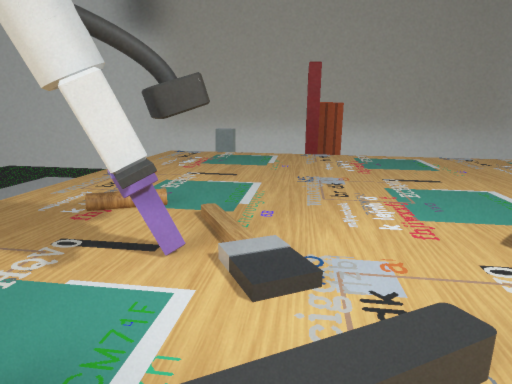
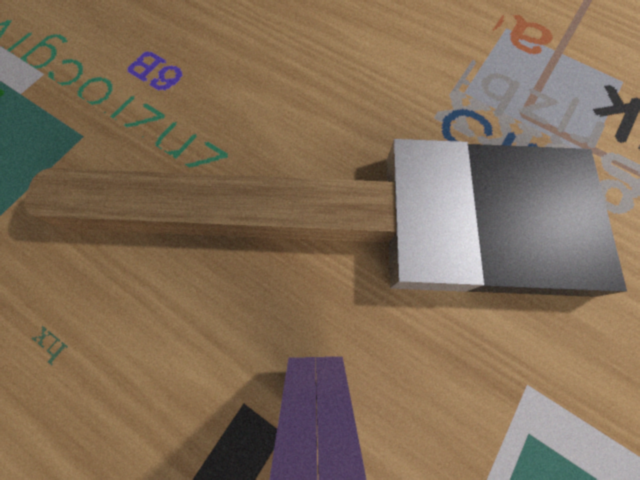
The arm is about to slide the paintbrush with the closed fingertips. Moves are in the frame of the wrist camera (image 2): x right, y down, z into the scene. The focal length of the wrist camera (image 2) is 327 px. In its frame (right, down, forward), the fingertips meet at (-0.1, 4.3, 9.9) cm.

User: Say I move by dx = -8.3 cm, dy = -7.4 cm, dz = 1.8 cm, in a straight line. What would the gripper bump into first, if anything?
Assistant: The paintbrush

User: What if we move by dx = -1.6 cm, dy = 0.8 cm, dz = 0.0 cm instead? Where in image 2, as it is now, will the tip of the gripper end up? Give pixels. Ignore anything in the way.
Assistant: (261, 411)

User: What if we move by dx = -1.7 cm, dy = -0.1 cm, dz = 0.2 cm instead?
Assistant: (262, 377)
